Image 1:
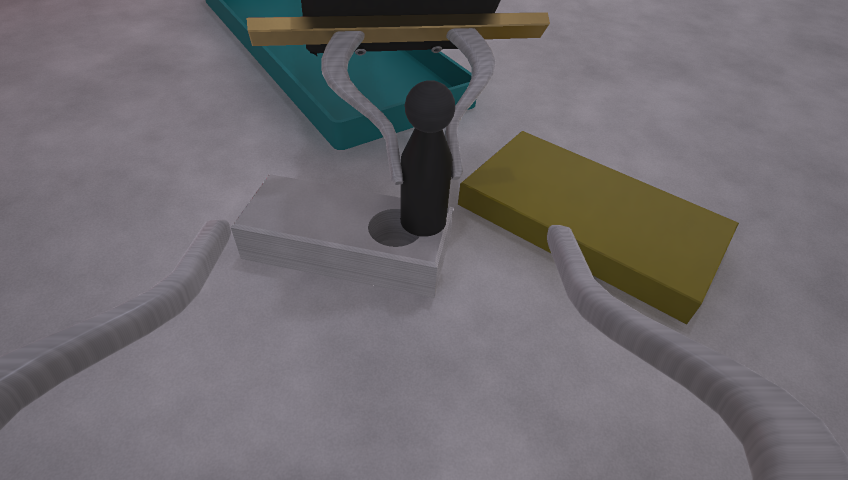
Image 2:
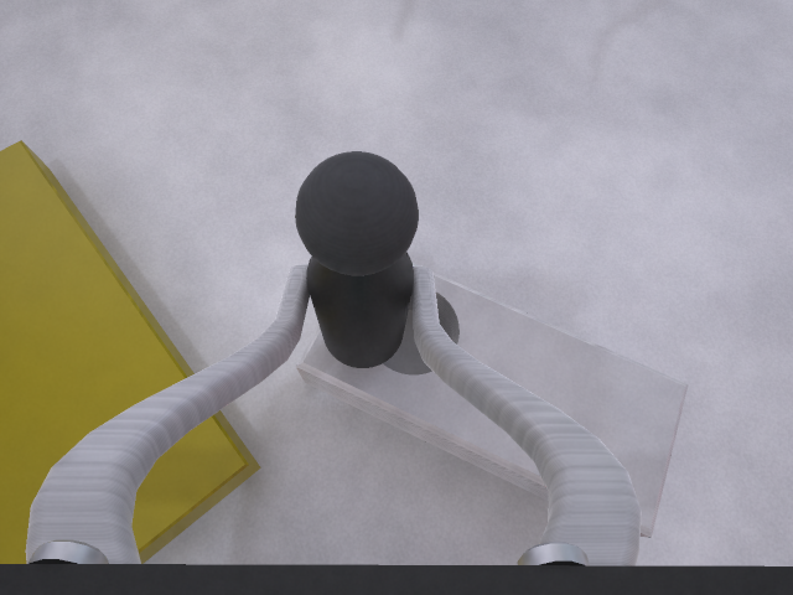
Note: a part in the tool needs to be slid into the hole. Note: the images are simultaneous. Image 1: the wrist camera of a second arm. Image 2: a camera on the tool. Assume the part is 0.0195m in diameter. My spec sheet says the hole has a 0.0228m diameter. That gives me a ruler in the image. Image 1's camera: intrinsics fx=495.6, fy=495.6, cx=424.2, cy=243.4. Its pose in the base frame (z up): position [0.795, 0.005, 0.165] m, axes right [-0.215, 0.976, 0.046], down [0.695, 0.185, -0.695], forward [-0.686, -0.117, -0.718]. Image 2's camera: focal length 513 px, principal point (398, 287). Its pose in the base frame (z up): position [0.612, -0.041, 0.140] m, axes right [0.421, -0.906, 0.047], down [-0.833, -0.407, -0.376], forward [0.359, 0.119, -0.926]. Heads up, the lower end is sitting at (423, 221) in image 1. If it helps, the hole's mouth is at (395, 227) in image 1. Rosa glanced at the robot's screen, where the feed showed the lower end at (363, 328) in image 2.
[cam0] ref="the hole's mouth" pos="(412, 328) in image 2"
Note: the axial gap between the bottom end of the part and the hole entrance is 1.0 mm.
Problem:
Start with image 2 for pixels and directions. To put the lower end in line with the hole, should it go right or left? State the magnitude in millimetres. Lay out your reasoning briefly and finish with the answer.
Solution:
Lower end at (363, 328), hole at (412, 328)
Gap along the axis ≈ 1.0 mm
Pushed straight in, it lands at (363, 330)
Its miss has a component of 49.0 px left
Scale that way ≈ 4.13 px/mm
Offset = 49.0 / 4.13 = 11.9 mm
=> right, 11.9 mm

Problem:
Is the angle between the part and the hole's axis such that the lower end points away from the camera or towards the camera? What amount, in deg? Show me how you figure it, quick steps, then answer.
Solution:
If it were straight, the part would be seen about 17° from end-on
It's seen about 17° from end-on
Its top leans 17 - 17 = 0°
=> 0°

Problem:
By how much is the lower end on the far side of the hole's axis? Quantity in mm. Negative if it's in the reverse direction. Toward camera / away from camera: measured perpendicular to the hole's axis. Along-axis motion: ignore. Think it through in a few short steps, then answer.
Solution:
Image 2: lower end at (363, 328), hole at (412, 328)
Image 1: lower end at (423, 221), hole at (395, 227)
Let g be the gap along the axis, d the offset away from image 2's camera, and s the offset to the right in image 2
s ≈ -11.9 mm
In image 2 it looks -2.9 mm out along the axis: 0.31 g + 0.94 d + 0.15 s = -2.9
In image 1 it looks 2.6 mm out along the axis: 0.72 g - 0.69 d - 0.07 s = 2.6
Solving: g = 1.0 mm, d = -1.5 mm
=> -1.5
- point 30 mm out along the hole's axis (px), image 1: (395, 169)
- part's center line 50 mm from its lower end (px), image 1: (429, 116)
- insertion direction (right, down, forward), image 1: [-0.05, 0.69, 0.72]
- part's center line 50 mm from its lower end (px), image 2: (358, 228)
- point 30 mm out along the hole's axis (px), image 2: (424, 280)
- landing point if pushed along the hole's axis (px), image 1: (423, 222)

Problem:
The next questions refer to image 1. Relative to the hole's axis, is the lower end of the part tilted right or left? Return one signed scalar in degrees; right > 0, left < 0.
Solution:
0
